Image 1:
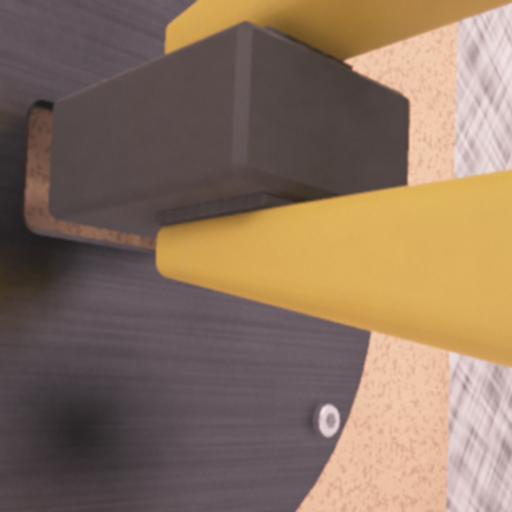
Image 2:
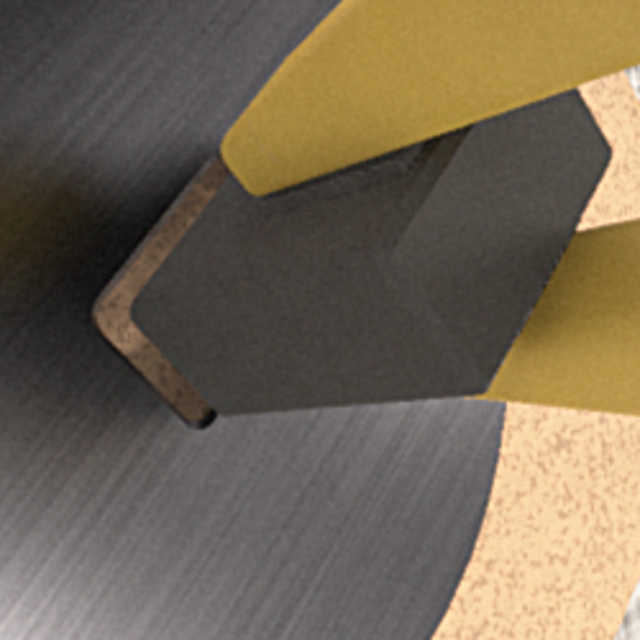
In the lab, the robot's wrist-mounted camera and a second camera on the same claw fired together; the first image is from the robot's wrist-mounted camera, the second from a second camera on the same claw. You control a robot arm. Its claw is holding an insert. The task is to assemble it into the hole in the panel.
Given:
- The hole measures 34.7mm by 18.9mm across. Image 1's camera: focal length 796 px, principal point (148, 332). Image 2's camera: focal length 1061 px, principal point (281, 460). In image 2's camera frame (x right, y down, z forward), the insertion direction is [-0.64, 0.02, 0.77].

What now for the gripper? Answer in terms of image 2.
It's lined up and straight, so guide it straight in.
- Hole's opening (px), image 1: (120, 185)
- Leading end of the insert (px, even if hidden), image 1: (135, 180)
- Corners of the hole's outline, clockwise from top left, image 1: (33, 102), (198, 151), (194, 255), (26, 225)
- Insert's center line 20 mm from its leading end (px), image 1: (223, 158)
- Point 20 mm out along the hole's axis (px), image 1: (204, 164)
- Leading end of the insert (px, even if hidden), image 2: (246, 267)
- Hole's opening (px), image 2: (225, 271)
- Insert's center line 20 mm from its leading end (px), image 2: (363, 237)
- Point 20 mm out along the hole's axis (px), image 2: (336, 243)
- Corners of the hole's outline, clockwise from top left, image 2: (248, 121), (334, 233), (200, 429), (93, 318)
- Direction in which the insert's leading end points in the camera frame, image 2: [-0.64, 0.02, 0.77]
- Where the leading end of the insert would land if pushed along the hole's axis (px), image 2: (225, 272)
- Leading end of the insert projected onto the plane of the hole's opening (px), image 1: (119, 184)
